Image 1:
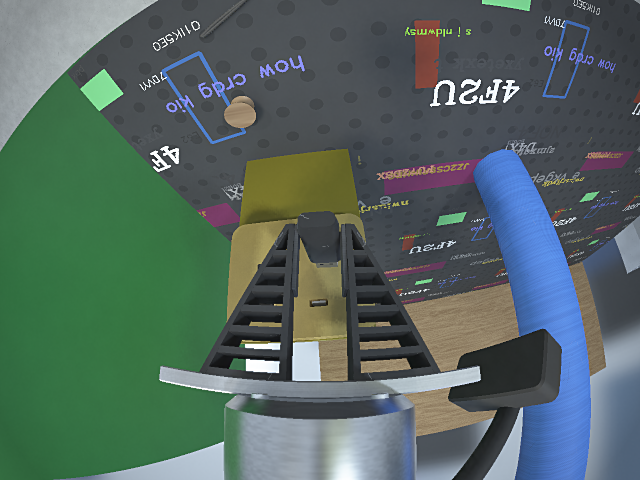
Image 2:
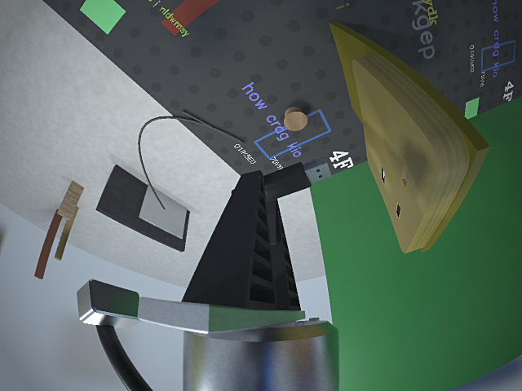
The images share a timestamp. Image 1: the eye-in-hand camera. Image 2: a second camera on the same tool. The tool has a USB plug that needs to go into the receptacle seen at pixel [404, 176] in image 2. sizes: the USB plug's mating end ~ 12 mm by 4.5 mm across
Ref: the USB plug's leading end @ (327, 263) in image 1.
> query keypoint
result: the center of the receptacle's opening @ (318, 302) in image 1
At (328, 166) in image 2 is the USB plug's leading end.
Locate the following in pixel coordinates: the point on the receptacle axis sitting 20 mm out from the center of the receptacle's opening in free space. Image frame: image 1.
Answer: (315, 295)
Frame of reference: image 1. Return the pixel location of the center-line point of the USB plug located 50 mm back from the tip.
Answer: (316, 222)
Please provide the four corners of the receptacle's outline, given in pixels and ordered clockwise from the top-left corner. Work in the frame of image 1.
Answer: (309, 299), (327, 298), (328, 305), (309, 307)
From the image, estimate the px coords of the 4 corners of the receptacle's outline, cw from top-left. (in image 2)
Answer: (403, 164), (408, 172), (405, 187), (401, 179)
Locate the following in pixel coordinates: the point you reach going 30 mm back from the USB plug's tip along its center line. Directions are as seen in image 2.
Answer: (274, 186)
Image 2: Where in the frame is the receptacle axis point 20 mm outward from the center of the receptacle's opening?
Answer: (369, 187)
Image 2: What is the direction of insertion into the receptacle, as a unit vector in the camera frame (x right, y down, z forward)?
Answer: [0.90, -0.28, -0.32]
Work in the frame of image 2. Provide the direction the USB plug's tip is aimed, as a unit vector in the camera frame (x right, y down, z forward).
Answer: [0.89, -0.32, -0.32]
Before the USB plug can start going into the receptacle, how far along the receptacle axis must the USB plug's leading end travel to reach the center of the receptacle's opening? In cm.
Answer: 3.73 cm
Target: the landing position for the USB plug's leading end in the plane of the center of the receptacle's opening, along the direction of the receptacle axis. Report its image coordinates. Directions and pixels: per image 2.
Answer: (395, 145)
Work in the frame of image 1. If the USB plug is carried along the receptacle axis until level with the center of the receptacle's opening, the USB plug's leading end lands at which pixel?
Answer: (330, 283)
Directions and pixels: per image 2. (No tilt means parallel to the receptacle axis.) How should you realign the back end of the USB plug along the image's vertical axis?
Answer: Tilt it up
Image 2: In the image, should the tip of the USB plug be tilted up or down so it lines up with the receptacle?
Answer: down
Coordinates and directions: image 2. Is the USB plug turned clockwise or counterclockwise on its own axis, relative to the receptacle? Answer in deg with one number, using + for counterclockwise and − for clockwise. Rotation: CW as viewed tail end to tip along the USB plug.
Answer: -4
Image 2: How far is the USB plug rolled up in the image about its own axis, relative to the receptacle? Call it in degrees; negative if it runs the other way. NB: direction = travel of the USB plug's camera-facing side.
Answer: -4
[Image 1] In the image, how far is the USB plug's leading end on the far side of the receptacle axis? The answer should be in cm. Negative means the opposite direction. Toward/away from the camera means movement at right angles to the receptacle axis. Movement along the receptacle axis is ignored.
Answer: 1.13
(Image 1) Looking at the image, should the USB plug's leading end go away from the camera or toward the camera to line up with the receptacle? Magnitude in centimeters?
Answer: Toward, 1.13 cm
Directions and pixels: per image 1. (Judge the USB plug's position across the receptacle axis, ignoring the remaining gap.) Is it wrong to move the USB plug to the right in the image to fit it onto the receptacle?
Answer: Yes
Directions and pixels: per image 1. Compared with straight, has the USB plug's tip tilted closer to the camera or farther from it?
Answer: Farther from the camera.
